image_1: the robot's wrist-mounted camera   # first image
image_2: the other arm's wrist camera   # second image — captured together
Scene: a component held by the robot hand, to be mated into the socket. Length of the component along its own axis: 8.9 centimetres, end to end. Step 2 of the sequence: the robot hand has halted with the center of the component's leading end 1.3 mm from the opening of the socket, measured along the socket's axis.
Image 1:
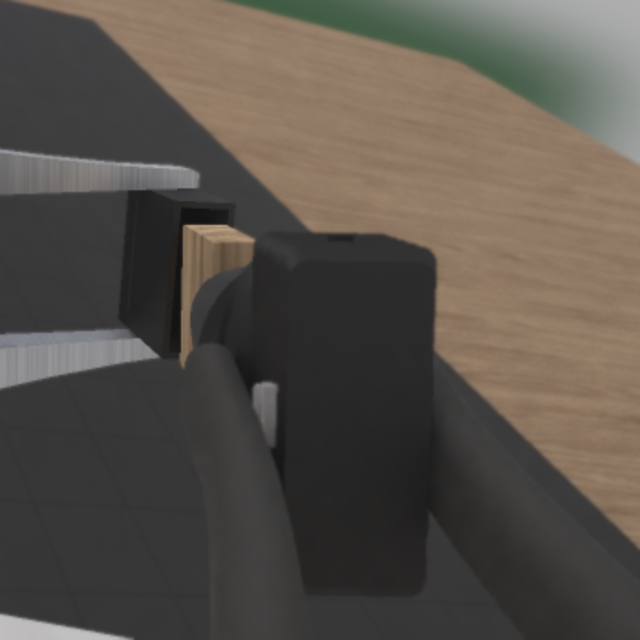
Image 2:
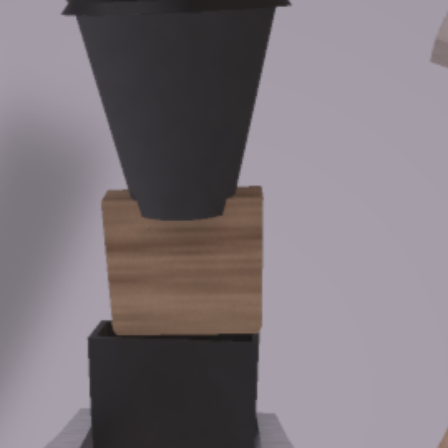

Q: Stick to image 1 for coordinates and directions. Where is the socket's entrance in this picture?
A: (198, 281)
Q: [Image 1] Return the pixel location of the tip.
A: (202, 293)
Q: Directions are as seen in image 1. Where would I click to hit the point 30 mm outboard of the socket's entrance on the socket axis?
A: (256, 316)
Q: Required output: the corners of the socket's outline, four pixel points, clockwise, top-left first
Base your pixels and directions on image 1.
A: (180, 207), (228, 209), (216, 354), (168, 352)
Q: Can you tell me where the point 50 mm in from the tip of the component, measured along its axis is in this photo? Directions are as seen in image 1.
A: (270, 351)
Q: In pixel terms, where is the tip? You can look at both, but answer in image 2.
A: (188, 325)
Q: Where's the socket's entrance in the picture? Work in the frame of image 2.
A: (176, 331)
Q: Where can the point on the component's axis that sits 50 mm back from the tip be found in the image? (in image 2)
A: (177, 66)
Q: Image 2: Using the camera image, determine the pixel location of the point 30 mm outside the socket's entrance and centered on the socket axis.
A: (176, 183)
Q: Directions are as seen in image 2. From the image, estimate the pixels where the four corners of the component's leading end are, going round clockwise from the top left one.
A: (122, 318), (256, 316), (257, 333), (117, 335)
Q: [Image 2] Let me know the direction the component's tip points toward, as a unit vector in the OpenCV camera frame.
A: [0.04, 0.87, 0.49]
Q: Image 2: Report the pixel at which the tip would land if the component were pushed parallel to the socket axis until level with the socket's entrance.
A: (188, 331)
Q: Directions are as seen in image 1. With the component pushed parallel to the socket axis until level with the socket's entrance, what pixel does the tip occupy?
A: (200, 292)
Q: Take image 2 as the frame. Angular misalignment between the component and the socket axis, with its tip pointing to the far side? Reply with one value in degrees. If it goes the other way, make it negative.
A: 7.8
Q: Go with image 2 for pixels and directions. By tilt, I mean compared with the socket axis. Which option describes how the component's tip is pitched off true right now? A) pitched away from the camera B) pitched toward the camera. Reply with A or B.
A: A
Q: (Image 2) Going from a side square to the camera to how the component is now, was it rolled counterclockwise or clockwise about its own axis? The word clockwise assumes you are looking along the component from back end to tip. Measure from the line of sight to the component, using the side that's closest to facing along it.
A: Clockwise
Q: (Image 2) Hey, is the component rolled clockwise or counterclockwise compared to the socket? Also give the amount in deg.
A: Counterclockwise, 3.1°
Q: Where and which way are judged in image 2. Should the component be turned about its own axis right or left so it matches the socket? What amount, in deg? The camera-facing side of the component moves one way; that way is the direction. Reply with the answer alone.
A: Left, 3.1°
